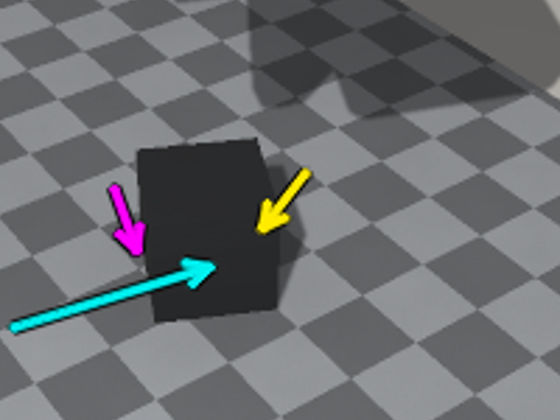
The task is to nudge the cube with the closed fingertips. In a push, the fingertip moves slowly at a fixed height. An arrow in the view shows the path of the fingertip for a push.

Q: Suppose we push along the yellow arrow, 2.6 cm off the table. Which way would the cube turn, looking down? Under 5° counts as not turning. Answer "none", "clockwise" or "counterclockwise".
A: clockwise
